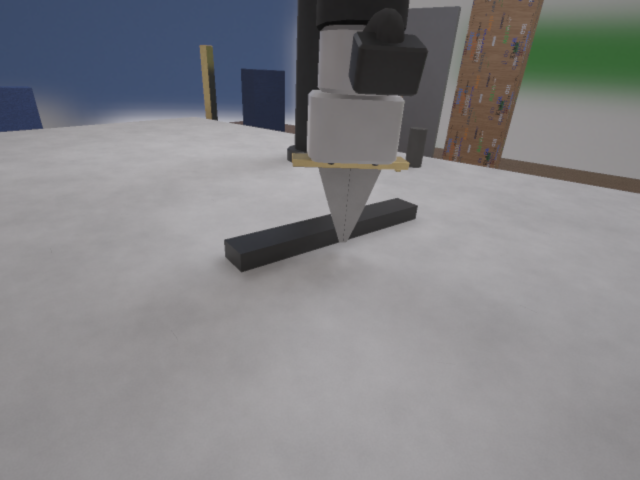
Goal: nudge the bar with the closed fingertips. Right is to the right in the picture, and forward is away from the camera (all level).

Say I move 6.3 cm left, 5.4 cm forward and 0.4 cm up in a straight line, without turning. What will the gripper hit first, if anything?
The bar
